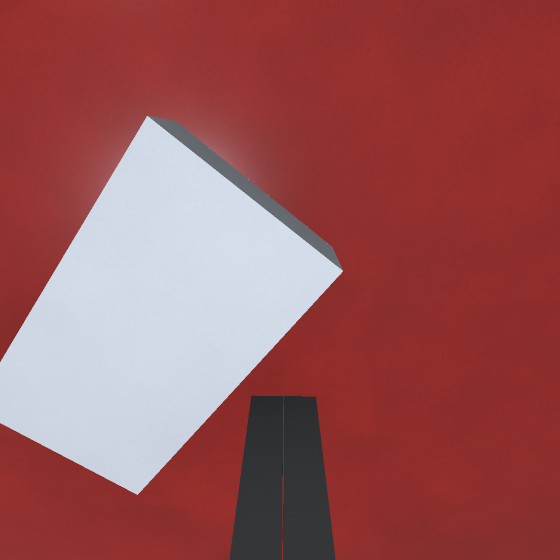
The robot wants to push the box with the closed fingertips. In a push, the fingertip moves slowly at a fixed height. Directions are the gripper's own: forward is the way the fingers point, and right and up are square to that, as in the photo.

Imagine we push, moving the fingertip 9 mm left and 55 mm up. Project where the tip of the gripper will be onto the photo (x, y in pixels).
(249, 257)

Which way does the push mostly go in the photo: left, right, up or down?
up

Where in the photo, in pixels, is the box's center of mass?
(155, 326)

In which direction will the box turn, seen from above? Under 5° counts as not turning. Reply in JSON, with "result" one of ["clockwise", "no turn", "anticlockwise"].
{"result": "anticlockwise"}

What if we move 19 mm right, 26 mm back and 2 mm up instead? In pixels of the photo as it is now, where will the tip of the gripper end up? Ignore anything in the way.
(358, 491)

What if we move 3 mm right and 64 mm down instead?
(290, 551)

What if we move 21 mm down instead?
(283, 469)

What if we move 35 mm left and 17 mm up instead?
(170, 376)
